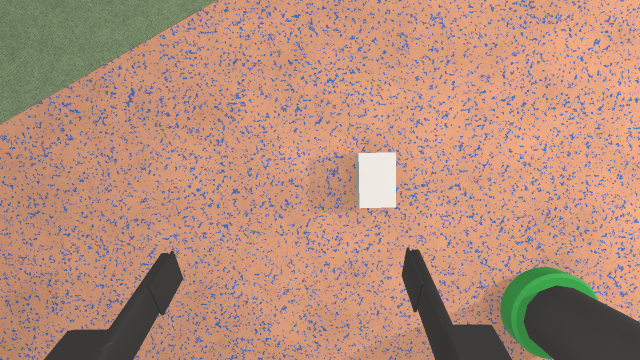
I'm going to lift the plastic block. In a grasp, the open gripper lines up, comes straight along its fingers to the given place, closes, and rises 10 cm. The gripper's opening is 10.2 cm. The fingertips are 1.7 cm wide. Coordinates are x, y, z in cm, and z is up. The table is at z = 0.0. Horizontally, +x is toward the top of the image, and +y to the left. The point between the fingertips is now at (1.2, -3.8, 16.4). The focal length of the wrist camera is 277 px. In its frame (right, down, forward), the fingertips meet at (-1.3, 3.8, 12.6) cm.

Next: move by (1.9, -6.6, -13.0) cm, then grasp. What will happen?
The fingers miss it, and close on air.

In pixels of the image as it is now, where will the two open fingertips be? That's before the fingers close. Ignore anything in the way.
(322, 191) and (434, 190)

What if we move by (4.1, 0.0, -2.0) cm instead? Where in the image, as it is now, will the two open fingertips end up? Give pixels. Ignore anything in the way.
(196, 172) and (393, 169)

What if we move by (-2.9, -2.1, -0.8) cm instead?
(231, 315) and (439, 313)

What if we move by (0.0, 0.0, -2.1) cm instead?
(198, 250) and (391, 247)

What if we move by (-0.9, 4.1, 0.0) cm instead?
(90, 285) and (313, 282)

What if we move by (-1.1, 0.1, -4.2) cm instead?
(212, 256) and (380, 254)

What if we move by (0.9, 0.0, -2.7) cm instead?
(203, 231) and (389, 228)
